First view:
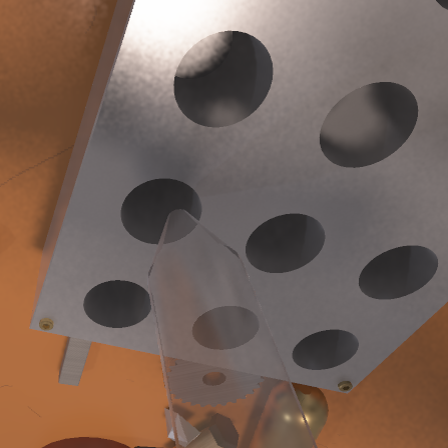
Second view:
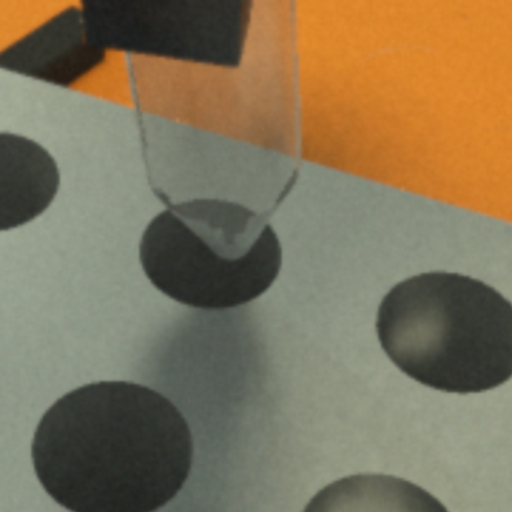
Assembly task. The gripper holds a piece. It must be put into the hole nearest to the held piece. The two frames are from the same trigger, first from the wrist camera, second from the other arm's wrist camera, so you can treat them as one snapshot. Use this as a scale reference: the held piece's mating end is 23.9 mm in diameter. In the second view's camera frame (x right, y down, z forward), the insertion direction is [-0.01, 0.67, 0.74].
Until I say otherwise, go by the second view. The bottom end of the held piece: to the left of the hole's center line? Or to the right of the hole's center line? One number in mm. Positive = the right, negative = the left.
3.5
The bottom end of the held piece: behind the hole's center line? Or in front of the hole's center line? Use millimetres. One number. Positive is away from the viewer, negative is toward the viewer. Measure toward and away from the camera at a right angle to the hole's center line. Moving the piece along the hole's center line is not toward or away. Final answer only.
-3.8
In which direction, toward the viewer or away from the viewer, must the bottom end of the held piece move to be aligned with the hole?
away
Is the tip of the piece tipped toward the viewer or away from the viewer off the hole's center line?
away
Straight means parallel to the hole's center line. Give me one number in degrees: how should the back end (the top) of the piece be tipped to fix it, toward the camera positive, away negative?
-4°
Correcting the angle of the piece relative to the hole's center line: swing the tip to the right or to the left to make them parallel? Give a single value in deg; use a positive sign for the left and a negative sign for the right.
7
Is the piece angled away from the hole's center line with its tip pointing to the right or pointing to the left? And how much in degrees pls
7° right
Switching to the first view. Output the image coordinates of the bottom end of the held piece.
(178, 216)
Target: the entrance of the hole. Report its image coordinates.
(161, 213)
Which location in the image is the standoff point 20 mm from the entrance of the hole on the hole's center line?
(169, 256)
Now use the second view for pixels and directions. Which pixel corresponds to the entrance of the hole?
(210, 251)
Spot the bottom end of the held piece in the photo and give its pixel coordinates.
(231, 245)
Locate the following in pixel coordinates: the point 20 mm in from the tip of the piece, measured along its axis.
(223, 167)
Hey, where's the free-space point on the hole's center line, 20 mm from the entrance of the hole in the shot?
(217, 171)
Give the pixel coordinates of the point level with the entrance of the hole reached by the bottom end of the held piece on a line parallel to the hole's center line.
(229, 271)
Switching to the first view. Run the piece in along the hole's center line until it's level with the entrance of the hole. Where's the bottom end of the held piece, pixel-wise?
(174, 203)
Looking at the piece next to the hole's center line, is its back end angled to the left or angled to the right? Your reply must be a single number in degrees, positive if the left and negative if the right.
-2
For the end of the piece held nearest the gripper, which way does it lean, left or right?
right
